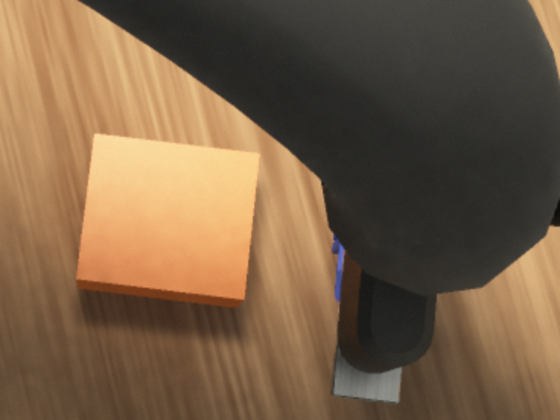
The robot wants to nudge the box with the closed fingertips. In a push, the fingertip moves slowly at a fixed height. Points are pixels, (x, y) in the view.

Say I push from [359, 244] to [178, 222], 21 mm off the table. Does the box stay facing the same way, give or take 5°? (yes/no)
yes
